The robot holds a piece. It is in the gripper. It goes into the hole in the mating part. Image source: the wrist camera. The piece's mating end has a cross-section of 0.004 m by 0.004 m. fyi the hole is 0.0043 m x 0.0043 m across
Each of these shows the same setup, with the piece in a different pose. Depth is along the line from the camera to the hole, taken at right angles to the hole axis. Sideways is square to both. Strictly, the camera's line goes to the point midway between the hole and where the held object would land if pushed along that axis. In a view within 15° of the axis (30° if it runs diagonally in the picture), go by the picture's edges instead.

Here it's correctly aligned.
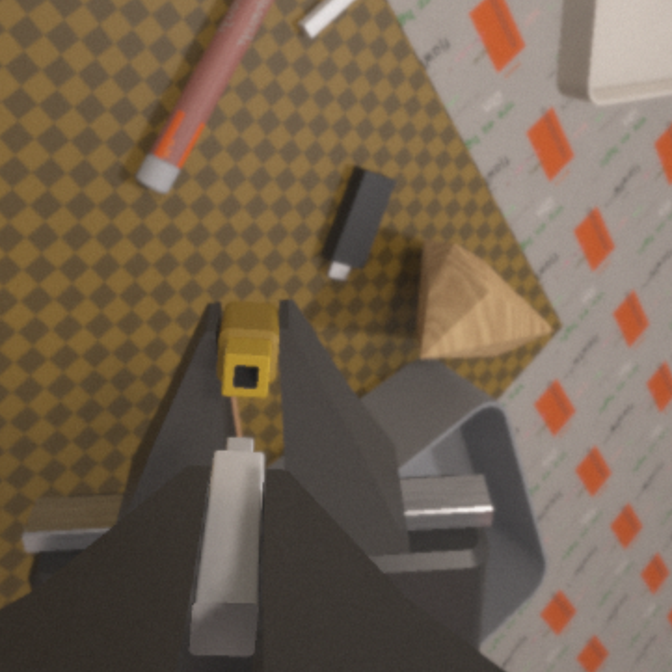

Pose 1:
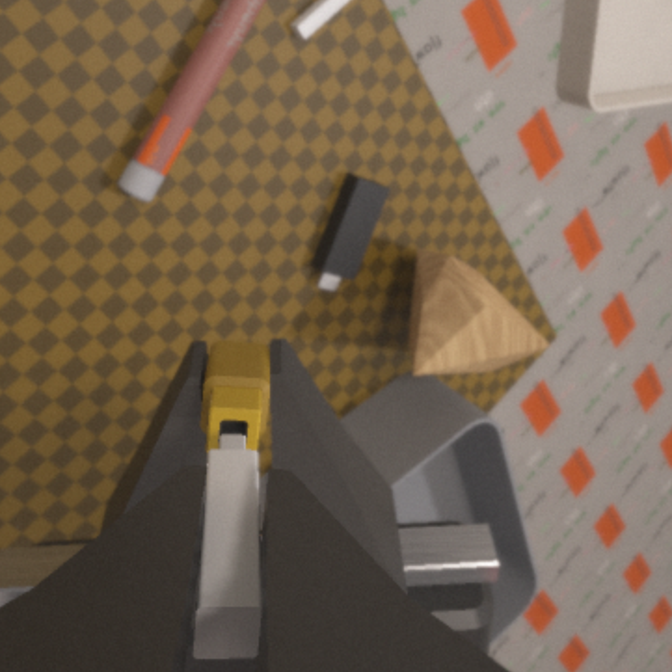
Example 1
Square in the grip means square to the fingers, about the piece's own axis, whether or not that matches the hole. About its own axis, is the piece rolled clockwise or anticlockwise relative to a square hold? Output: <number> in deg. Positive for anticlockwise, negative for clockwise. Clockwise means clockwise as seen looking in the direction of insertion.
0
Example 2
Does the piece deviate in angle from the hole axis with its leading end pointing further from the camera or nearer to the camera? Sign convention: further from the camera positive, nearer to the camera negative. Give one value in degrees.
-1

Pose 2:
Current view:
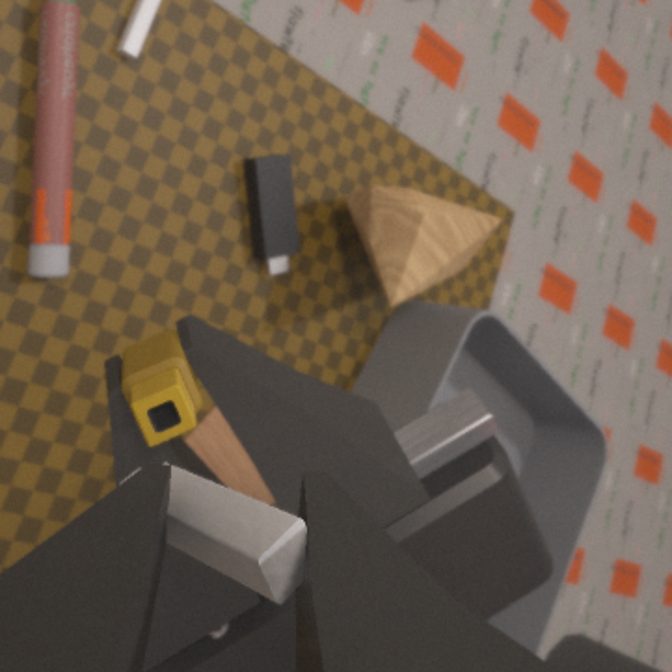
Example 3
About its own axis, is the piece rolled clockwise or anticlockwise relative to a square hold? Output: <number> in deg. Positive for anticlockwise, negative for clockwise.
33
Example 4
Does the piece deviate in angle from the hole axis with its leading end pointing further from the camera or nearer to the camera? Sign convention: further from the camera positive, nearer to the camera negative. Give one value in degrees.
11

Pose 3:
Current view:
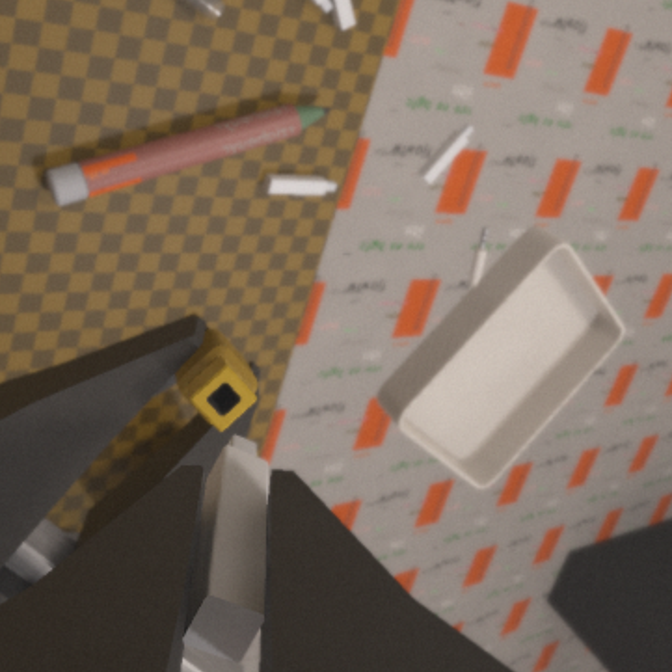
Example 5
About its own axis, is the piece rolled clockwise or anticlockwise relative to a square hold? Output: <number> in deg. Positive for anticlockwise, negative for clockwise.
-21
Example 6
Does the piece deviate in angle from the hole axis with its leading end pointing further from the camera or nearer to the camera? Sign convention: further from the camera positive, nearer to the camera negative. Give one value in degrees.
-6

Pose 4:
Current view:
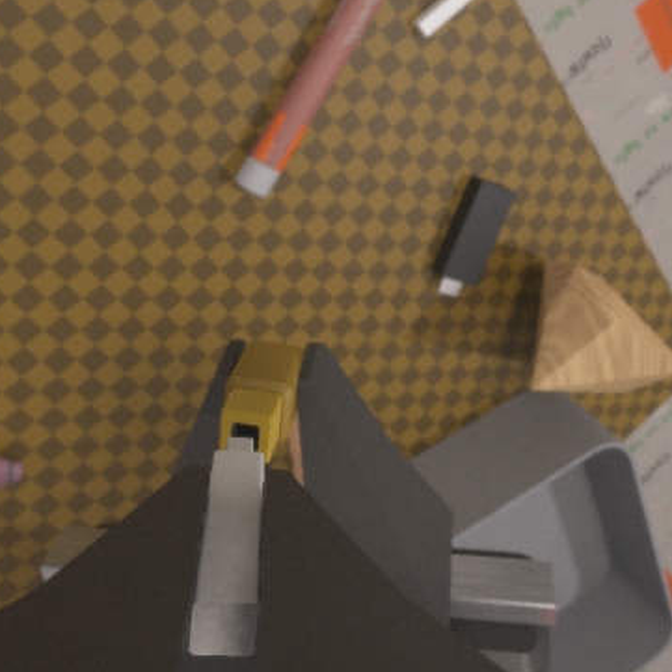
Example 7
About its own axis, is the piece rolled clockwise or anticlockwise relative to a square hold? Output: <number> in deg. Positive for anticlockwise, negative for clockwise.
0
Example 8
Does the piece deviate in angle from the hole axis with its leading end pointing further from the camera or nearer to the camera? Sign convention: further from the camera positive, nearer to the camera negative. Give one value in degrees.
5

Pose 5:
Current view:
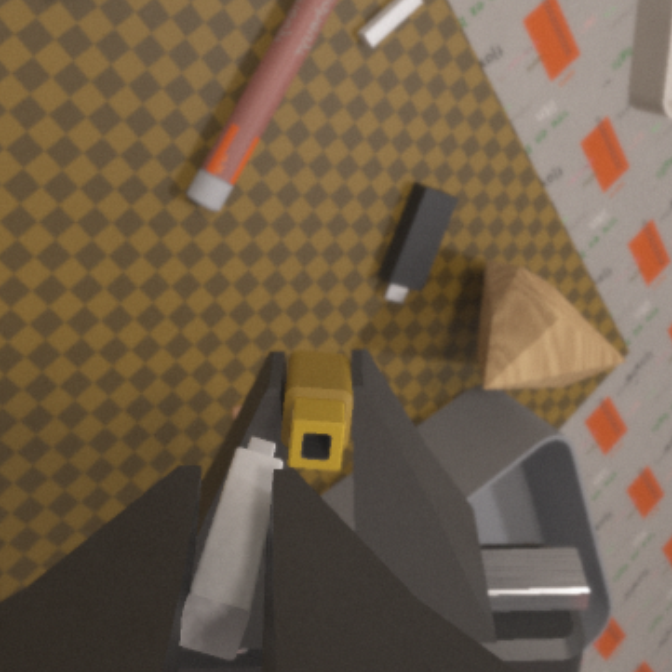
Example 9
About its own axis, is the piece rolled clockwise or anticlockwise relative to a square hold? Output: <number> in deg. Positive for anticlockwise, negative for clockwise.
-12
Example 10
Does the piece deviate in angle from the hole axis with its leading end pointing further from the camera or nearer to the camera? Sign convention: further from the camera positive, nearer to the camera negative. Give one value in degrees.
0

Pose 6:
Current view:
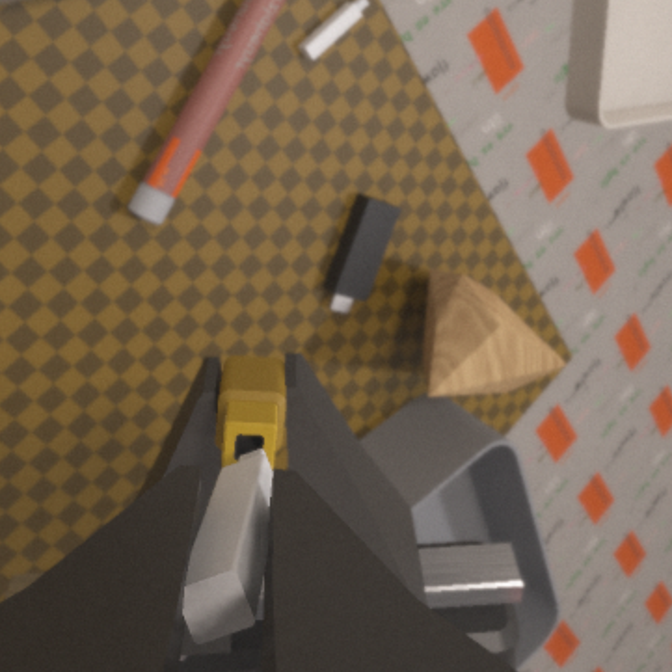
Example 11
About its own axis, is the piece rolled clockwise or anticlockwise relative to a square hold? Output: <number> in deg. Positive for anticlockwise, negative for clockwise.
25
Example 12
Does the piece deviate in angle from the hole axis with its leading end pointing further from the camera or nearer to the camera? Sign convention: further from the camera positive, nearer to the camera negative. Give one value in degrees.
6
